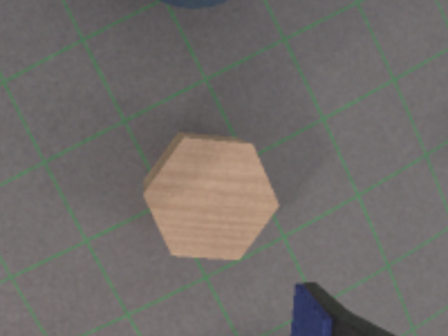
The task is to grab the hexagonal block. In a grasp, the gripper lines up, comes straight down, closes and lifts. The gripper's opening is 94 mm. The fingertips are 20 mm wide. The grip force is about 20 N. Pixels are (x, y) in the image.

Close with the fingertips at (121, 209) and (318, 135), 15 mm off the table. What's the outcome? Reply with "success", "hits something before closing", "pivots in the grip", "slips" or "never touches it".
success
